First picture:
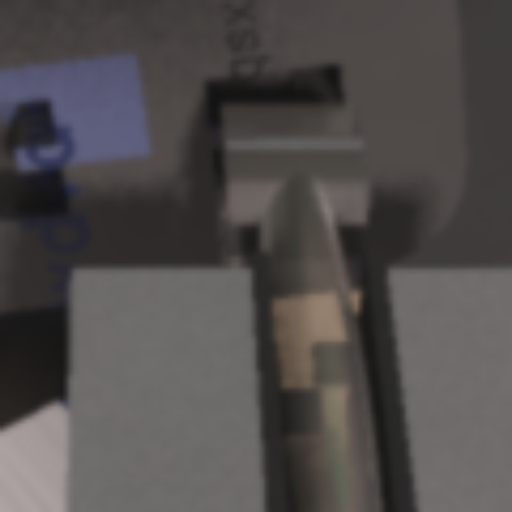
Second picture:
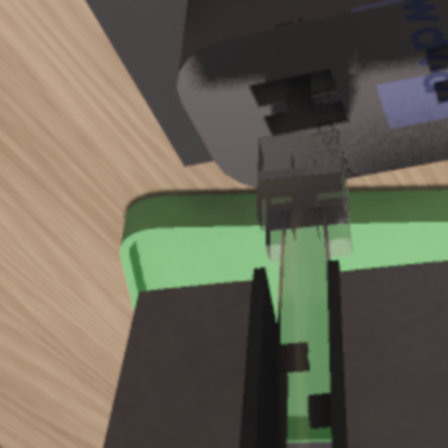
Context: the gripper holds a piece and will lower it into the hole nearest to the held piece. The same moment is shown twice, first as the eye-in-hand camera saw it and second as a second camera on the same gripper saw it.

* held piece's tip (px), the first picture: [284, 157]
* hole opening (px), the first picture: [278, 131]
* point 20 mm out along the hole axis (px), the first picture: [295, 254]
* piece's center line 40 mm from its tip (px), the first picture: [328, 468]
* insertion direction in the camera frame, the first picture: [0.00, -0.53, 0.85]
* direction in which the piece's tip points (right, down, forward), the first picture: [-0.01, -0.55, 0.83]
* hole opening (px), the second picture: [300, 104]
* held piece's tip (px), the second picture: [304, 157]
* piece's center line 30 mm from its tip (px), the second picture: [308, 374]
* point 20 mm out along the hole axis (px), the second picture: [303, 226]
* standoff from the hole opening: 7.9 mm
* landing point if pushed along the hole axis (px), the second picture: [302, 112]
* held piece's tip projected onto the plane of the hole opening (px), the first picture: [278, 112]

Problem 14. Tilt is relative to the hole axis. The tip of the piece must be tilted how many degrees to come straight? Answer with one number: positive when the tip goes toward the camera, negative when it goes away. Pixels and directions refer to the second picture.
+2°

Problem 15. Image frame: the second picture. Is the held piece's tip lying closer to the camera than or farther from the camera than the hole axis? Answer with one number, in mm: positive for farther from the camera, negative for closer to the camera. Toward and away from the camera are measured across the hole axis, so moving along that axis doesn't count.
+2.0

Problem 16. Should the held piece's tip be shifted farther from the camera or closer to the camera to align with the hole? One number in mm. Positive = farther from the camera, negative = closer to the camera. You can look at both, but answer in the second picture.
-2.0

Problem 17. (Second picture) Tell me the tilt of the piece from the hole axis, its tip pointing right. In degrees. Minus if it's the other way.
0

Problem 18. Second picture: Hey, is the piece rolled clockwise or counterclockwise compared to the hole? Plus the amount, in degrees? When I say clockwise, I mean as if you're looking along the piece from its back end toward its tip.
clockwise, 8°

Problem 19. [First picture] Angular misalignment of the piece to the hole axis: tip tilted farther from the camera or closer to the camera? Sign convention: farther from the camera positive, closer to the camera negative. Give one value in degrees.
-2

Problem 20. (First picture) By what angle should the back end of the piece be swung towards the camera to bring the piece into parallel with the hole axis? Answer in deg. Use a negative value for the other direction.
+2
